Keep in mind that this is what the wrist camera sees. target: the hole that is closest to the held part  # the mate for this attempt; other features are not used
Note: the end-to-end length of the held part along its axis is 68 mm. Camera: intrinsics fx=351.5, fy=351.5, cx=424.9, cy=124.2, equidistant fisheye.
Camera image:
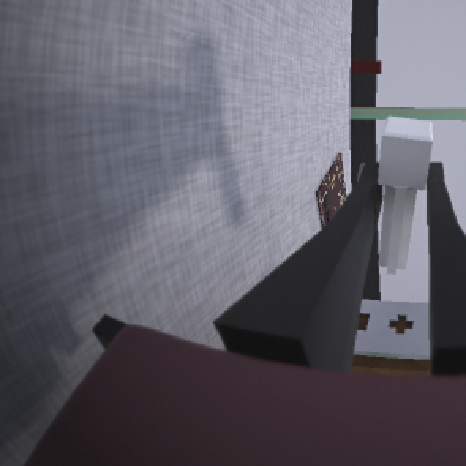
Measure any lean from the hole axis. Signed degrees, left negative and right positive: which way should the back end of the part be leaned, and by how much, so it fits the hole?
-8°
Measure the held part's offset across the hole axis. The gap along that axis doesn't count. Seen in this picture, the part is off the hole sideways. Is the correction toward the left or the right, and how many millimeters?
Toward the right, 1.9 mm
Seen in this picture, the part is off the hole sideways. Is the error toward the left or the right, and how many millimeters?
Toward the left, 1.9 mm
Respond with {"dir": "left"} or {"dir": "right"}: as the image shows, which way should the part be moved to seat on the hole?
{"dir": "right"}
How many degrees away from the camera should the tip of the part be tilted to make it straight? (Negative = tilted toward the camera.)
-2°
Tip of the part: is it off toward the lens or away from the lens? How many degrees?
Away from the lens, 2°
